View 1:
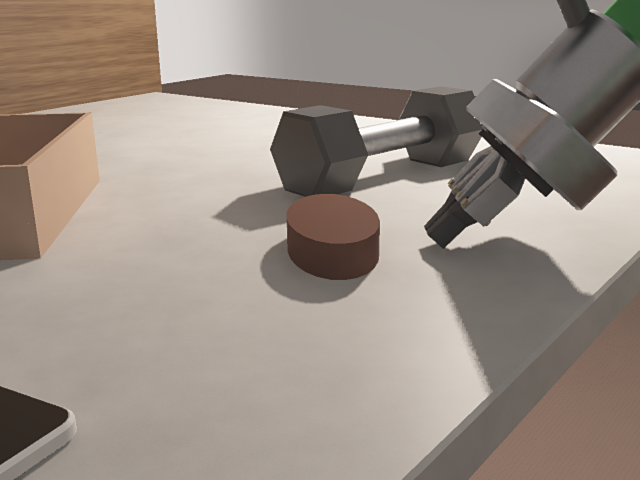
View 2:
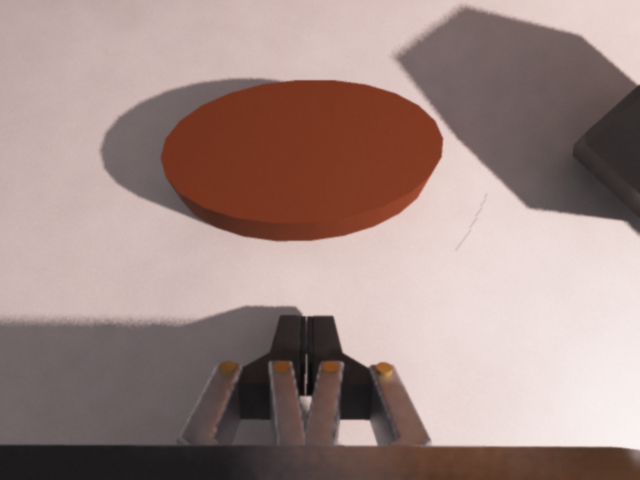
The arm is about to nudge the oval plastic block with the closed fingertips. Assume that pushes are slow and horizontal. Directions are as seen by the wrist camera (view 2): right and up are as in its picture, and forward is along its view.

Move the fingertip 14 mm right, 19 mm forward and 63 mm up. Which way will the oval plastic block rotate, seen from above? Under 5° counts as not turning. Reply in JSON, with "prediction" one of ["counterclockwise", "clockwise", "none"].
{"prediction": "counterclockwise"}

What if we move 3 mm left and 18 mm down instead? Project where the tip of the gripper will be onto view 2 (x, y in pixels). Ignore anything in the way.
[298, 383]

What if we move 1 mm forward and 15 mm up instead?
[306, 287]

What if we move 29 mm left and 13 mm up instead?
[220, 293]
